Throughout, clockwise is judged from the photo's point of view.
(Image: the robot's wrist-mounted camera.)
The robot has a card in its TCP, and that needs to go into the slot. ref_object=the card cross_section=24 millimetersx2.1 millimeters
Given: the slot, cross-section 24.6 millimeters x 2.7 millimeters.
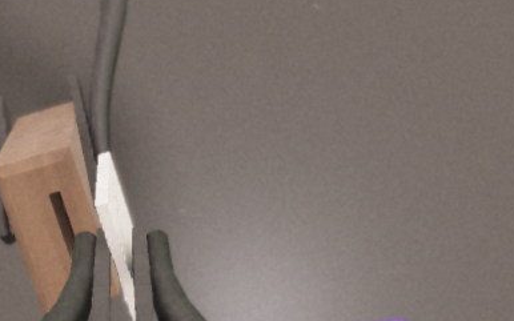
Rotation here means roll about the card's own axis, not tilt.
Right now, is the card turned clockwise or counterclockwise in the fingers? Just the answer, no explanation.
counterclockwise
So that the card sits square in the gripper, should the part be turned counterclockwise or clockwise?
clockwise
